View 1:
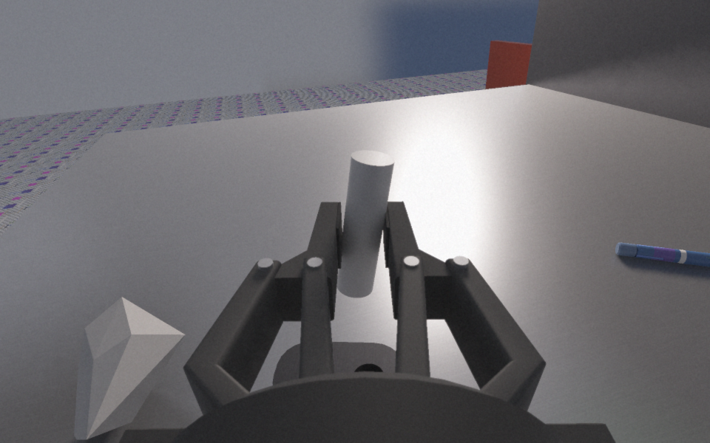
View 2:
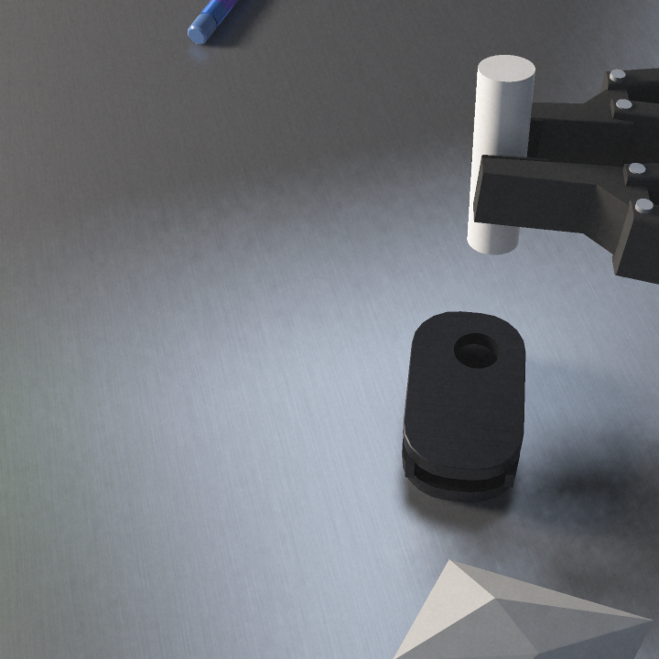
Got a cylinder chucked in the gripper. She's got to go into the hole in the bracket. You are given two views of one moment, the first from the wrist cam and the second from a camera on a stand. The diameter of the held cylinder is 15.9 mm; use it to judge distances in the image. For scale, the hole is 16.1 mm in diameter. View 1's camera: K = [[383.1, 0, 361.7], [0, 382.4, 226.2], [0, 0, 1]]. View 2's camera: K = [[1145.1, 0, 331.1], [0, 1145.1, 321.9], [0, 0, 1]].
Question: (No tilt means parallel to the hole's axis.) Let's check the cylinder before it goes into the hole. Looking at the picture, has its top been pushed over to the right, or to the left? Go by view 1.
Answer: Right
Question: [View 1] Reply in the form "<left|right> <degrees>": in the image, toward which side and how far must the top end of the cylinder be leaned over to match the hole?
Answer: left 10
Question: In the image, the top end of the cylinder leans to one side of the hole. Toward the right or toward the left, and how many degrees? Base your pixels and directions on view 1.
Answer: Toward the right, 10°
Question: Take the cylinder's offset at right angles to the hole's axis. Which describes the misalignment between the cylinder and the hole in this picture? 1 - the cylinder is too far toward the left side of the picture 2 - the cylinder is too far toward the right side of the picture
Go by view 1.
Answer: 1
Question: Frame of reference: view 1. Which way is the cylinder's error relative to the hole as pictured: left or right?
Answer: Left
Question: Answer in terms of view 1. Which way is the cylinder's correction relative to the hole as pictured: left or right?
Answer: Right
